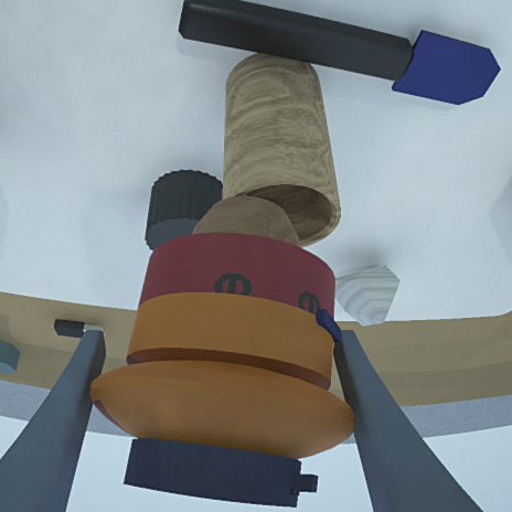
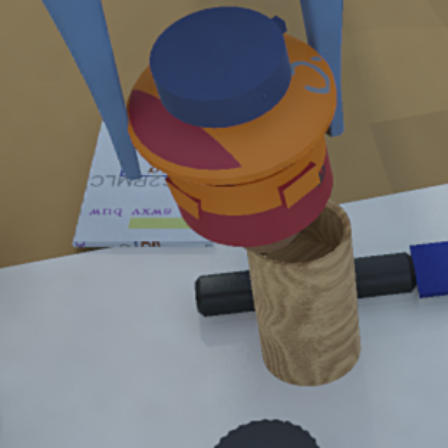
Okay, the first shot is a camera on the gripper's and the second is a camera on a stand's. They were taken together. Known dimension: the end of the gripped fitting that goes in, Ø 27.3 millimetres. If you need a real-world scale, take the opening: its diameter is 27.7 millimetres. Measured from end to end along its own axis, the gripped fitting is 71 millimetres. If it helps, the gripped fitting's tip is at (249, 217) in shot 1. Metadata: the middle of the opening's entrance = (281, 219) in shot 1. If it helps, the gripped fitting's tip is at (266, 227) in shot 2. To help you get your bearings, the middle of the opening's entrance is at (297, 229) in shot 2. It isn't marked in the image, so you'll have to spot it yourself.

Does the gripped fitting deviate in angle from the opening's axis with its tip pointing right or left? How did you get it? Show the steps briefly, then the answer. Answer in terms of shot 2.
Tip at (266, 227)
50 mm back along its center line: (233, 108)
If it were straight, that would be at (248, 94)
The difference has a component of 16.8 px left
At about 3.68 px/mm, that's 16.8 / 3.68 = 4.6 mm
Its back end leans asin(4.6 / 50) = 5° that way, so its tip points right
So: right
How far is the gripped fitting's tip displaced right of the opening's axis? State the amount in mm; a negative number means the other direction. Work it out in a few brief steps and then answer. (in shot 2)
Tip at (266, 227), opening at (297, 229)
Gap along the axis ≈ 1.5 mm
Pushed straight in, it lands at (266, 230)
Its miss has a component of 30.9 px left
Scale that way ≈ 3.35 px/mm
Offset = 30.9 / 3.35 = 9.2 mm
So: -9.2
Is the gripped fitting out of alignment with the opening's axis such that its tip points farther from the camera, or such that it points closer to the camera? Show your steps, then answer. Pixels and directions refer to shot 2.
If it were straight, the gripped fitting would be seen about 48° from end-on
It's seen about 42° from end-on
Its back end leans 48 - 42 = 6° closer to the camera, so its tip points farther from the camera
So: farther
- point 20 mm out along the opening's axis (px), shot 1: (285, 284)
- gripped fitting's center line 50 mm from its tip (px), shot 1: (223, 407)
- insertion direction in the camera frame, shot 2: [-0.04, 0.68, 0.73]
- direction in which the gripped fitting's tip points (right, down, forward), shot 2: [0.03, 0.59, 0.81]
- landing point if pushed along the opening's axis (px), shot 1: (249, 213)
